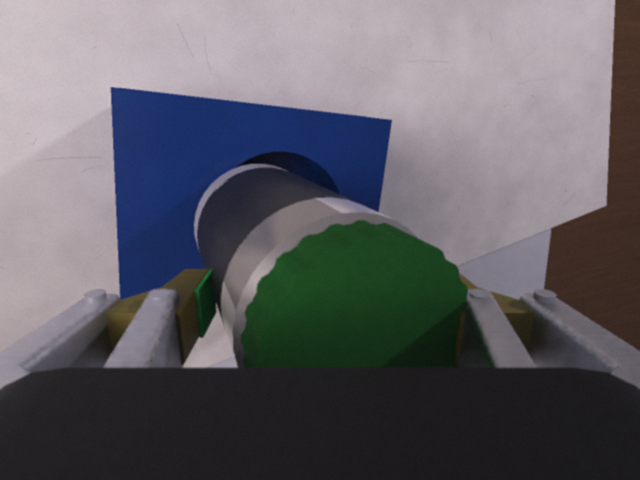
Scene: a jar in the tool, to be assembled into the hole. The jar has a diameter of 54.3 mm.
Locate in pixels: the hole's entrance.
(280,220)
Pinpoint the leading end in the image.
(257,224)
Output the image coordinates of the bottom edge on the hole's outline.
(282,281)
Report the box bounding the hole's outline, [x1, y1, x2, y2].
[210, 151, 342, 282]
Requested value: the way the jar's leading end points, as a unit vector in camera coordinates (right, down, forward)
[-0.37, -0.29, 0.88]
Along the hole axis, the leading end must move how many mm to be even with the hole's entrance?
3.9 mm
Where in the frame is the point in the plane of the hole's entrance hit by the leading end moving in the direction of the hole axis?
(255,222)
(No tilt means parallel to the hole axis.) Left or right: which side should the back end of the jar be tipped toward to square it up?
Left
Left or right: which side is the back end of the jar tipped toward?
Right
